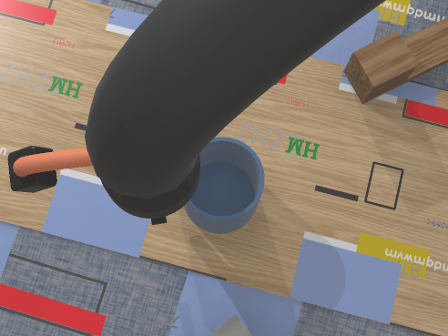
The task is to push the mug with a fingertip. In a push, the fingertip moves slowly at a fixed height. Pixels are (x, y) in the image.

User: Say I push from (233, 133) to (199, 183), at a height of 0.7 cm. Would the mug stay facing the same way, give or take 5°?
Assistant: No.

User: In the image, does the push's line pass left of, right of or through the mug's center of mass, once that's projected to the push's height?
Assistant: Left of it

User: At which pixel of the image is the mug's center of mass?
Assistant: (216, 184)

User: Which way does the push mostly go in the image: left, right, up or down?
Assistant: down
